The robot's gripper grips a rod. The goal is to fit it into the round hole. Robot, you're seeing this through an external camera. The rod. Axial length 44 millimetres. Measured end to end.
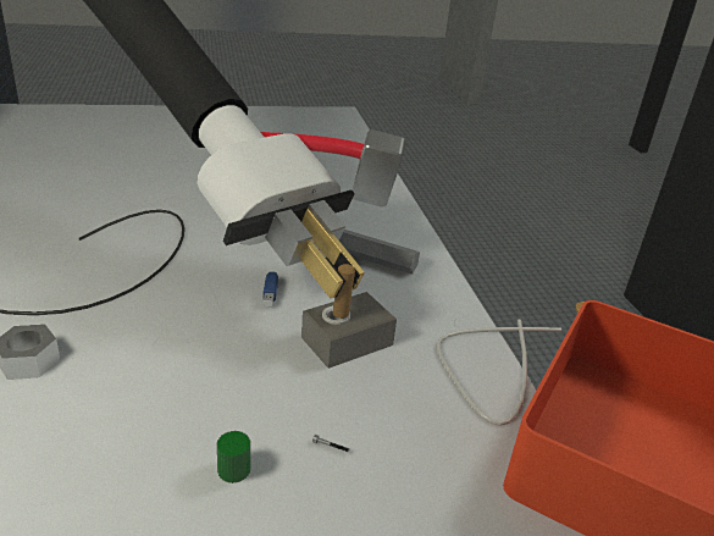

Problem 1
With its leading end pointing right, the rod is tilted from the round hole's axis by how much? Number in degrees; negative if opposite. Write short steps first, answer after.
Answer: Leading end at (340, 314)
30 mm back along its center line: (344, 283)
If it were straight, that would be at (343, 283)
The difference has a component of 1.4 px right
At about 1.28 px/mm, that's 1.4 / 1.28 = 1.1 mm
Its top leans asin(1.1 / 30) = 2° that way, so its leading end points left
Answer: -2

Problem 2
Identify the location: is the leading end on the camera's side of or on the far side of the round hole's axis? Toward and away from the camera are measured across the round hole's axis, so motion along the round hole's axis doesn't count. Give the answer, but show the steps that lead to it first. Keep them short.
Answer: Leading end at (340, 314), round hole at (336, 313)
Gap along the axis ≈ 1.9 mm
Pushed straight in, it lands at (340, 316)
Its miss has a component of 2.2 px towards the camera
Scale that way ≈ 0.73 px/mm
Offset = 2.2 / 0.73 = 3.0 mm
Answer: camera's side

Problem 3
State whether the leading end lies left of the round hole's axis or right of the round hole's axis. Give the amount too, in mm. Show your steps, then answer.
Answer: Leading end at (340, 314), round hole at (336, 313)
Gap along the axis ≈ 1.9 mm
Pushed straight in, it lands at (340, 316)
Its miss has a component of 4.3 px right
Scale that way ≈ 1.24 px/mm
Offset = 4.3 / 1.24 = 3.5 mm
Answer: right, 3.5 mm

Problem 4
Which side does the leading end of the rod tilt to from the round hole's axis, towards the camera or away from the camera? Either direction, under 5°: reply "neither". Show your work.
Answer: Leading end at (340, 314)
30 mm back along its center line: (344, 283)
If it were straight, that would be at (343, 283)
The difference has a component of 0.1 px away from the camera
At about 0.7 px/mm, that's 0.1 / 0.7 = 0.1 mm
Its top leans asin(0.1 / 30) = 0° that way
Answer: neither

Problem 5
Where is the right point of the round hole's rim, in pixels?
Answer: (345, 314)

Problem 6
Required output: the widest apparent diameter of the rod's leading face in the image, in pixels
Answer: 13 px

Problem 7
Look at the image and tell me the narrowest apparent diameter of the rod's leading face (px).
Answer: 8 px

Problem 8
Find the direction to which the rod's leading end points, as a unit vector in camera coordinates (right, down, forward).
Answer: [-0.11, 0.86, 0.50]

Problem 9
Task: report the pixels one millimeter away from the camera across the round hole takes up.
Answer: 0.7
